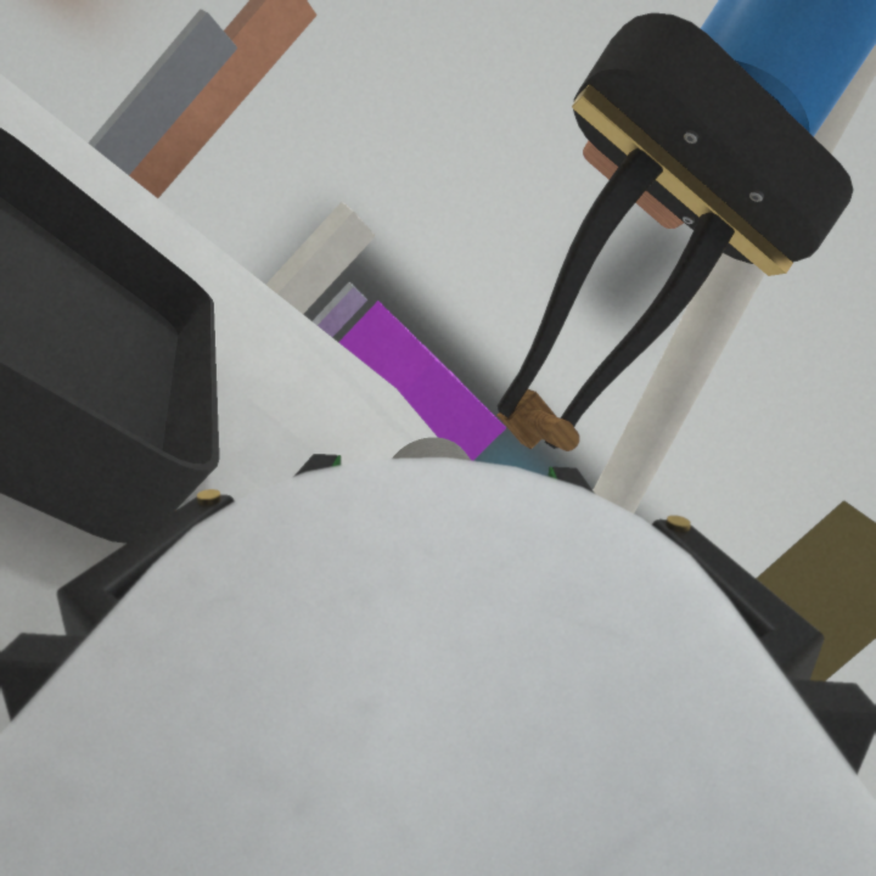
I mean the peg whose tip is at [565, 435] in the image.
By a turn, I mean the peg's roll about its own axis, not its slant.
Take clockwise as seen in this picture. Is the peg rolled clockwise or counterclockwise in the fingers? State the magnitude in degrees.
14.6° clockwise
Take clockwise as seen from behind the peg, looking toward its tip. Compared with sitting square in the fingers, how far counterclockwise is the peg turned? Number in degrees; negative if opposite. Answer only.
14.6
